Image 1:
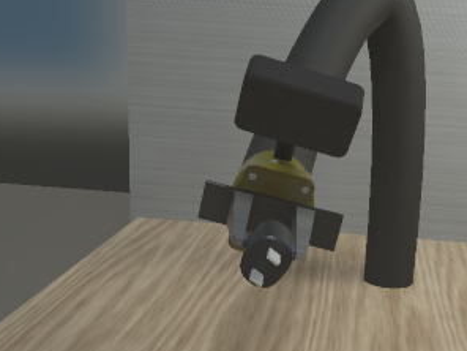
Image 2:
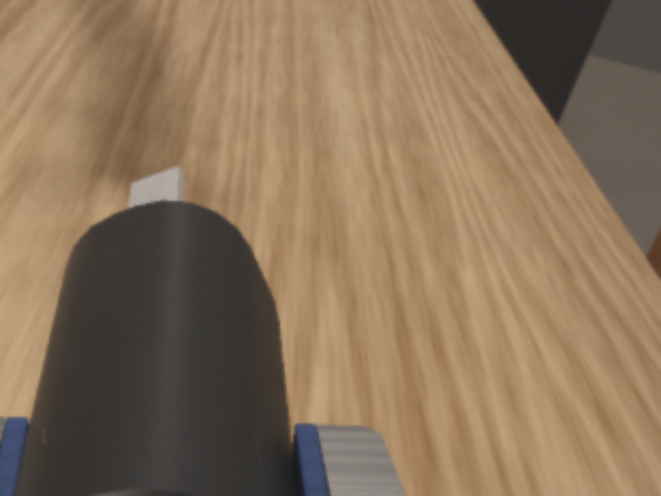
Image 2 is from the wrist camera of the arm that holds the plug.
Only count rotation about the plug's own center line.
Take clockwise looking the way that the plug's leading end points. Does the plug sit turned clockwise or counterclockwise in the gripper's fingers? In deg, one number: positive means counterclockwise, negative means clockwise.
25
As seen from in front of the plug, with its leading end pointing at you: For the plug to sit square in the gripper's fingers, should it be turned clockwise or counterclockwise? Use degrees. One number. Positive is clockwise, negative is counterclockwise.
-25
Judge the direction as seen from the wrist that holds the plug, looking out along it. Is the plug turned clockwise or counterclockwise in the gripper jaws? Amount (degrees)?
25 degrees counterclockwise
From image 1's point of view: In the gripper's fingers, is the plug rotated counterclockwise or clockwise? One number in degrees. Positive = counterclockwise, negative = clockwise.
-25
